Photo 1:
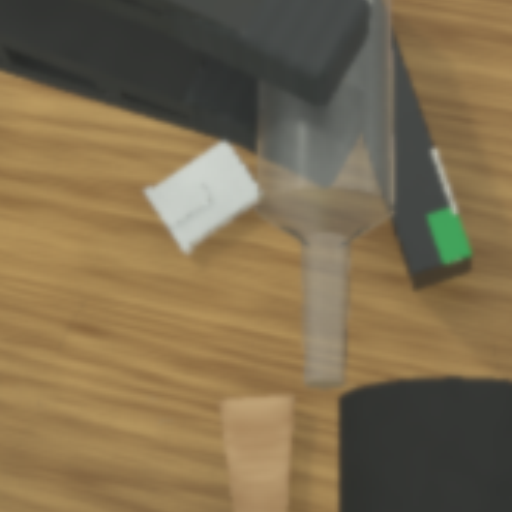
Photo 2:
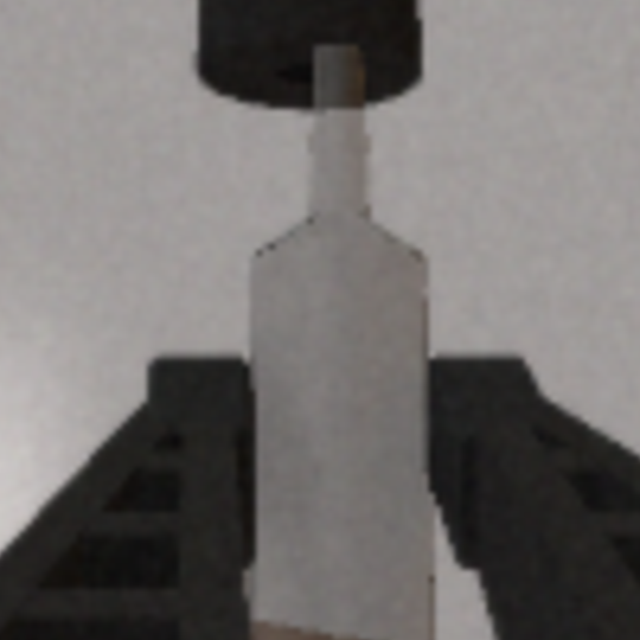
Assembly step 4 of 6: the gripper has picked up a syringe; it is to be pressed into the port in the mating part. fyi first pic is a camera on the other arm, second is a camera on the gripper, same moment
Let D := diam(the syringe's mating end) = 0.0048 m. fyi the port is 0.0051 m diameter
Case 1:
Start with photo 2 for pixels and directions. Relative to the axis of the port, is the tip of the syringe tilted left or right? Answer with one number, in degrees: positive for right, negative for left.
0

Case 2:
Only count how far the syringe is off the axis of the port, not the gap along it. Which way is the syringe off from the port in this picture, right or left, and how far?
Right, 2.4 mm

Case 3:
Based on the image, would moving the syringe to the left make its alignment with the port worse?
No

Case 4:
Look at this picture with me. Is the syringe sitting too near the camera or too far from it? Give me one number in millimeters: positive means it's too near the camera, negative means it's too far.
+10.6 mm

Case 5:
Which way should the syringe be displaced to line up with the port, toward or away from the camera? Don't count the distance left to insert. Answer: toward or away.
away
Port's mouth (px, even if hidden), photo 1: [445, 399]
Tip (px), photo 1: [325, 384]
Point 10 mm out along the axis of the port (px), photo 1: [441, 289]
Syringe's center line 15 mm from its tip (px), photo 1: [325, 226]
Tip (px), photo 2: [338, 51]
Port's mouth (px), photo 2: [308, 74]
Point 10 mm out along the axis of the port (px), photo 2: [308, 191]
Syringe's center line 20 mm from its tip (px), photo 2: [339, 305]
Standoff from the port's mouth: 1.8 mm
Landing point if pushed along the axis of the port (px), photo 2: [338, 30]
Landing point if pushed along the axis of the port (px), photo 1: [325, 404]

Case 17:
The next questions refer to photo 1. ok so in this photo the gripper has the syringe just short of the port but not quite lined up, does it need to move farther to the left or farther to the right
farther to the right

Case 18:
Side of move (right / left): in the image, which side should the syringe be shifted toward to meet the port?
Right
